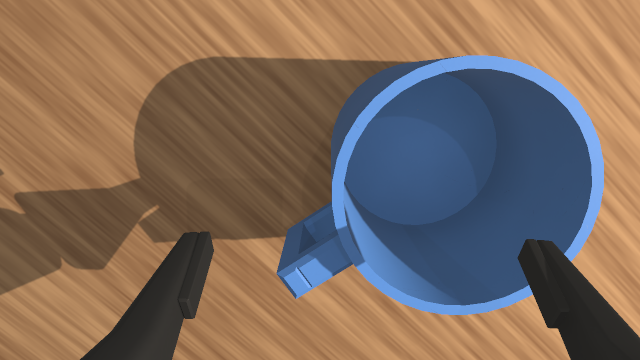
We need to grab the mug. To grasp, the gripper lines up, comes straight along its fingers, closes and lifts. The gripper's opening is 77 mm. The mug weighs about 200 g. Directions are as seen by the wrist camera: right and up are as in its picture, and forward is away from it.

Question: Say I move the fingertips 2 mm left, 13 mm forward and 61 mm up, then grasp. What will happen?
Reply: The fingers miss it, and close on air.

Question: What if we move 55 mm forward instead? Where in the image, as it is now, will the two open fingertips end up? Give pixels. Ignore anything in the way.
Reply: (248, 220) and (452, 224)

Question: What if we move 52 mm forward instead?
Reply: (247, 220) and (454, 225)
